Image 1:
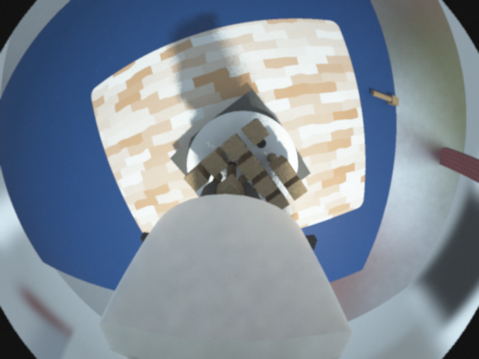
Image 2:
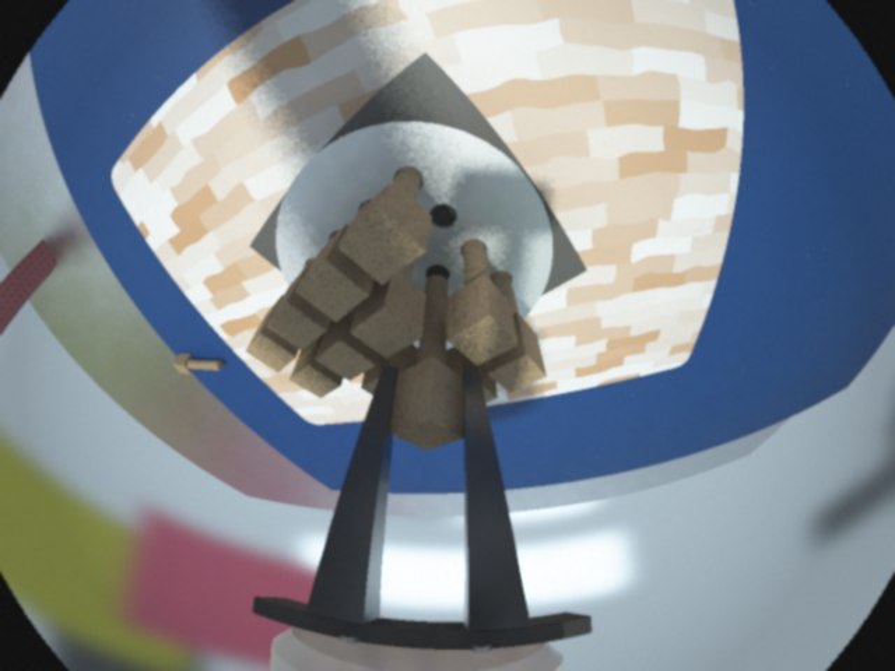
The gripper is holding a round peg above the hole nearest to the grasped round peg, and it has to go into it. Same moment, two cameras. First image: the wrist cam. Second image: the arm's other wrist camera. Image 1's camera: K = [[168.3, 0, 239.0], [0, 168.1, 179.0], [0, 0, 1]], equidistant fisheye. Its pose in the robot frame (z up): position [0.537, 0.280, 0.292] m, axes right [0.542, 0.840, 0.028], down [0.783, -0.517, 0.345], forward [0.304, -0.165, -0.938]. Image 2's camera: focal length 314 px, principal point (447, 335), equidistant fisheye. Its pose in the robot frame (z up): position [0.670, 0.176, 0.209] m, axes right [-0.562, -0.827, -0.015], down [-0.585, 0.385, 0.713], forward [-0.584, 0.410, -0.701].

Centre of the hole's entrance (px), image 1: (231, 165)
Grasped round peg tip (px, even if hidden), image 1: (231, 168)
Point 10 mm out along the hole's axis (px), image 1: (231, 167)
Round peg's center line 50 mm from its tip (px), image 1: (231, 181)
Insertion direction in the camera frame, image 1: [-0.03, -0.35, 0.94]
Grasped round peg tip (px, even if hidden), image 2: (436, 283)
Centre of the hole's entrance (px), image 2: (437, 274)
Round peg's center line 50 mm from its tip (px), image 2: (432, 350)
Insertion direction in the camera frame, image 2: [0.02, -0.71, 0.70]
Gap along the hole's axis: 9.5 mm
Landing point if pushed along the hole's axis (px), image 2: (437, 273)
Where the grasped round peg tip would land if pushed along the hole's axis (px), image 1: (231, 166)
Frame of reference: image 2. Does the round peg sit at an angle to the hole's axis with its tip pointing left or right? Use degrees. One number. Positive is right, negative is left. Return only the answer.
0
